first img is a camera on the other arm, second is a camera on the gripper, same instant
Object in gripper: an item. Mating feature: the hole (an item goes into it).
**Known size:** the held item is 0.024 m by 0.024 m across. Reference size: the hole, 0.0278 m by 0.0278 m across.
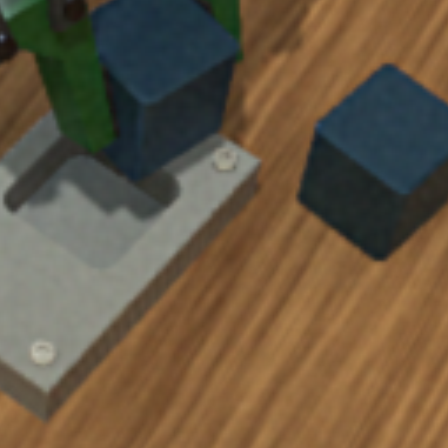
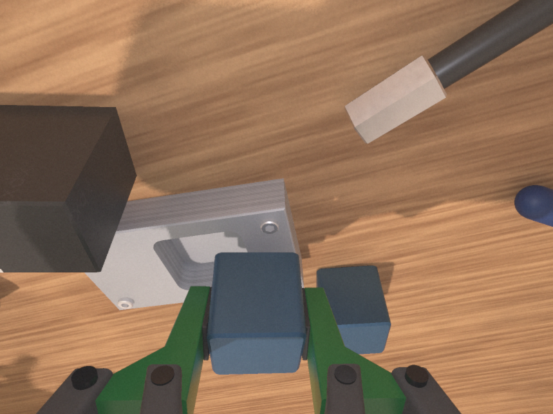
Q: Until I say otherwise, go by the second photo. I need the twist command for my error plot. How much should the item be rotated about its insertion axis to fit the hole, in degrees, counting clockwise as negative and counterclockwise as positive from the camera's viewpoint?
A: 13°

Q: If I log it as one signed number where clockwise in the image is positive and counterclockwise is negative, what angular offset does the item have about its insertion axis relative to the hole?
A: 13°

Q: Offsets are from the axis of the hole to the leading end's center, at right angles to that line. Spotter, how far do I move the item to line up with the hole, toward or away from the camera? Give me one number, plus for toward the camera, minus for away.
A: -5.8 mm

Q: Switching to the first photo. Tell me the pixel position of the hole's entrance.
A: [92, 193]

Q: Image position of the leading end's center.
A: [142, 118]

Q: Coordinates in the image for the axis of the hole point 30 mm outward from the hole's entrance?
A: [100, 98]

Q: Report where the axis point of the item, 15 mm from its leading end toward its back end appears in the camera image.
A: [149, 69]

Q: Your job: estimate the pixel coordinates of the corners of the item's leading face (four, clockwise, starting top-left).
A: [64, 109], [149, 57], [220, 128], [134, 182]

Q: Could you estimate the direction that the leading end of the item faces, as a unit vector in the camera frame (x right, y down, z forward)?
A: [-0.03, 0.45, 0.89]

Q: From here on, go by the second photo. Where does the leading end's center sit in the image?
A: [256, 274]

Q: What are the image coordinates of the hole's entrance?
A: [207, 263]

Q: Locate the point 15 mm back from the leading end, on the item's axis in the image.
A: [256, 320]

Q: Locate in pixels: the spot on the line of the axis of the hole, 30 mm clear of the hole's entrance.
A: [195, 354]

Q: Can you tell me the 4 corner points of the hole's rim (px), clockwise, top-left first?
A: [148, 242], [238, 229], [259, 282], [181, 291]

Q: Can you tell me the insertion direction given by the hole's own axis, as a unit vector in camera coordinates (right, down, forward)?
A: [-0.03, -0.71, 0.71]

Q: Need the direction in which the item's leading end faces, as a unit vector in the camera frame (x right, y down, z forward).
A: [-0.05, -0.72, 0.70]

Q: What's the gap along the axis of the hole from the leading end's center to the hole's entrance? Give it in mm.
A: 7.2 mm

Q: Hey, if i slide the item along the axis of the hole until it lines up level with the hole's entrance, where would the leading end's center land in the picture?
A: [257, 255]

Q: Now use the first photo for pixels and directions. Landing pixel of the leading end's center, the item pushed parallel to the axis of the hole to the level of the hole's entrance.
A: [139, 140]
